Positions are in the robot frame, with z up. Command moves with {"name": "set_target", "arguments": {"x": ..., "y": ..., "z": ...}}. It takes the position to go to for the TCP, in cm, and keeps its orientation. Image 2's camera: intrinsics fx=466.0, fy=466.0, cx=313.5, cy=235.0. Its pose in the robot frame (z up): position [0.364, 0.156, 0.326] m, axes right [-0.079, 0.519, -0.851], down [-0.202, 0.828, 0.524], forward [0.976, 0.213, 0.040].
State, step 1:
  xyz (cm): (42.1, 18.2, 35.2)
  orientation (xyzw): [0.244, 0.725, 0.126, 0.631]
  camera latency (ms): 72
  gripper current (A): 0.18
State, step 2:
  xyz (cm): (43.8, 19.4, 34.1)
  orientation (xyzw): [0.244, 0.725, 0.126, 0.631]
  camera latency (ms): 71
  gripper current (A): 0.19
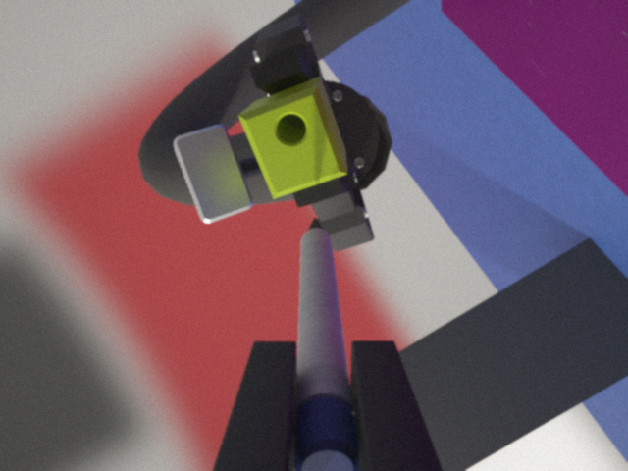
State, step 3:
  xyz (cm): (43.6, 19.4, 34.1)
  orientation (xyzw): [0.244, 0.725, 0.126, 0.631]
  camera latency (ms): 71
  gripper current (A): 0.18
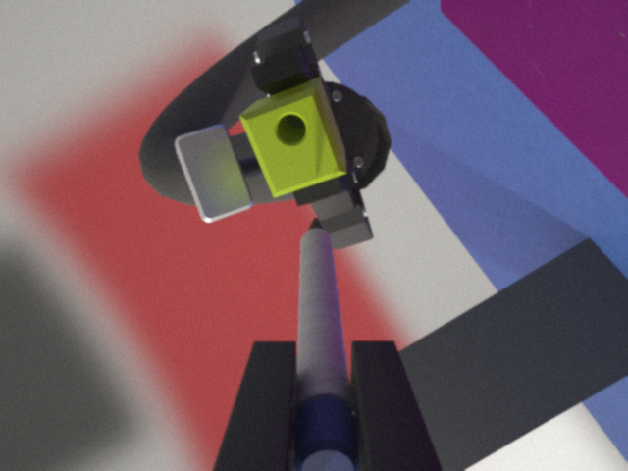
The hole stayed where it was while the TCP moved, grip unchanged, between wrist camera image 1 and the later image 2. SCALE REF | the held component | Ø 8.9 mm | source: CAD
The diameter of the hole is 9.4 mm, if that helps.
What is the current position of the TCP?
(43.6, 19.4, 34.1)

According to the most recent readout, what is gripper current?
0.18 A

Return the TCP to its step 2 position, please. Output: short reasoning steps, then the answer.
Now at (43.6, 19.4, 34.1)
Move by (0.2, 0.0, 0.0)
x: 43.6 + 0.2 = 43.8
y: 19.4 + 0.0 = 19.4
z: 34.1 + 0.0 = 34.1
So: {"name": "set_target", "arguments": {"x": 43.8, "y": 19.4, "z": 34.1}}
